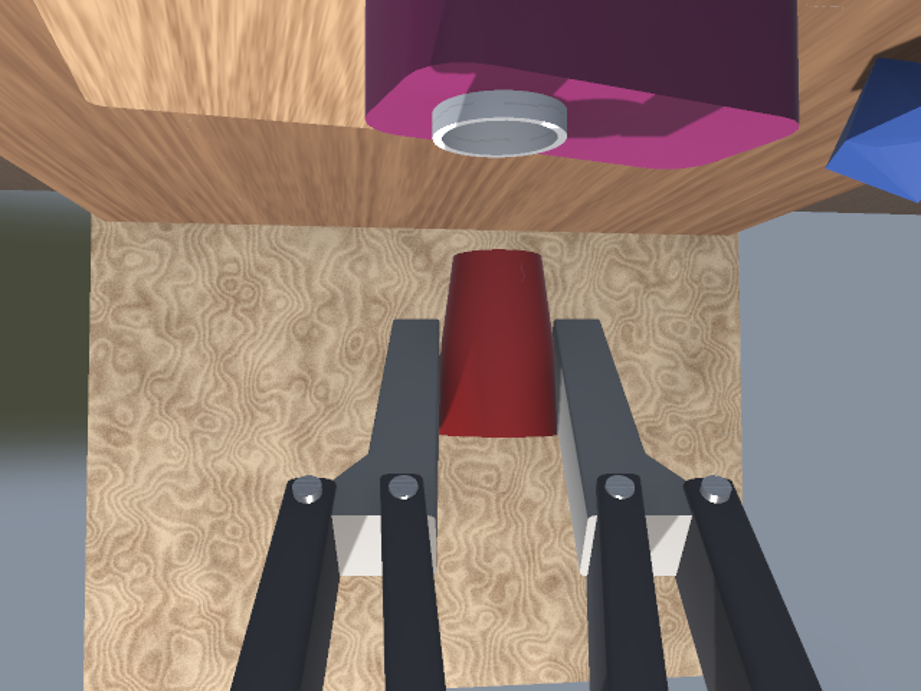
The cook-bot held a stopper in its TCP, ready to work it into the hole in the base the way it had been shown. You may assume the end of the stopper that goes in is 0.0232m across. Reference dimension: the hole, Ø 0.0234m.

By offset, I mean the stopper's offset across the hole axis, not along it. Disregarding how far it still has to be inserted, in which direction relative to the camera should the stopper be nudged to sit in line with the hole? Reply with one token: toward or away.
toward
